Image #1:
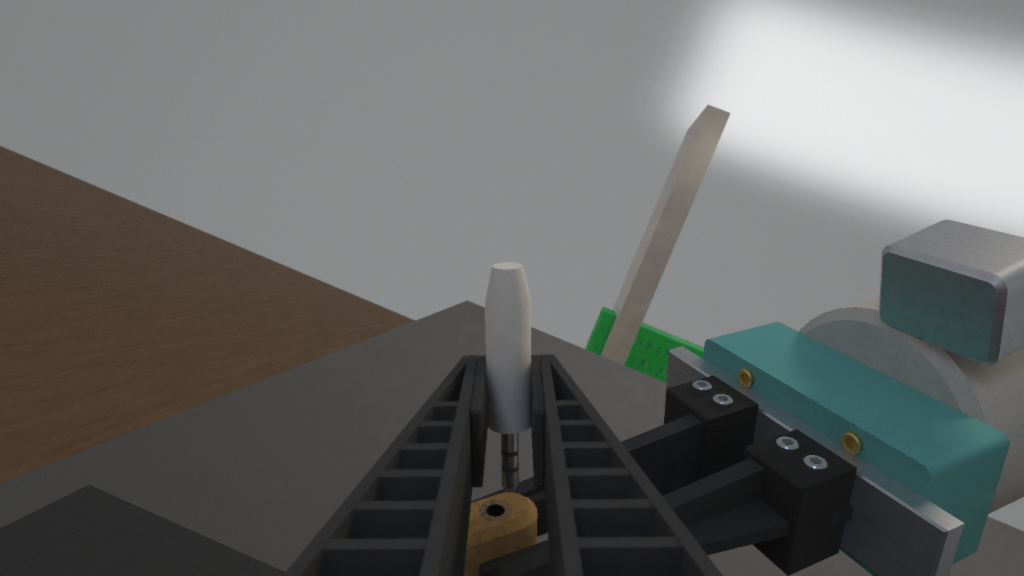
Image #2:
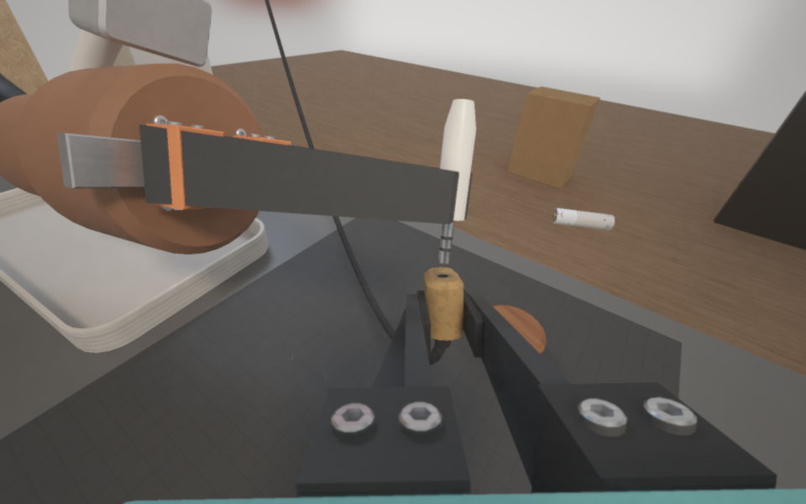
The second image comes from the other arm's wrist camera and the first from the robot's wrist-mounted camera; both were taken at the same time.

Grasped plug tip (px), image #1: (510, 487)
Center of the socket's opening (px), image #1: (495, 510)
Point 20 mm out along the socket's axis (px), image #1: (493, 427)
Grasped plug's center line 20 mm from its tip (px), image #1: (509, 395)
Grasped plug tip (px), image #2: (443, 263)
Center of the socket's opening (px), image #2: (442, 276)
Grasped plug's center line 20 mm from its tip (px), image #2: (451, 197)
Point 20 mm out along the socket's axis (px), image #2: (442, 212)
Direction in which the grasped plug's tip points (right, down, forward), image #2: [-0.09, 0.97, 0.24]
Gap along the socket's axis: 4.8 mm
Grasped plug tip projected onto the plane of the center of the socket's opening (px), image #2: (443, 278)
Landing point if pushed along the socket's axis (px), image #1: (510, 506)
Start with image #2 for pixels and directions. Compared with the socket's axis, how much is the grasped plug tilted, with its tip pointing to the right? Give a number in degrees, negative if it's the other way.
-6.6
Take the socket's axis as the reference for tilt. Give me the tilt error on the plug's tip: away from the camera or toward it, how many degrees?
Away from the camera, 2.1°
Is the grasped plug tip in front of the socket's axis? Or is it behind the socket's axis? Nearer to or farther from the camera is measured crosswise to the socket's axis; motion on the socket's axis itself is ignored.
In front
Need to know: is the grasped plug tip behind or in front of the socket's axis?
In front
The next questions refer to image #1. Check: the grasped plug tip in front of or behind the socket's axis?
Behind
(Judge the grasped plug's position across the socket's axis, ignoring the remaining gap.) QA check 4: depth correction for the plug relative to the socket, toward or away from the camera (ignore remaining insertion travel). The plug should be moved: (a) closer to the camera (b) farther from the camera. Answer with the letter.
a
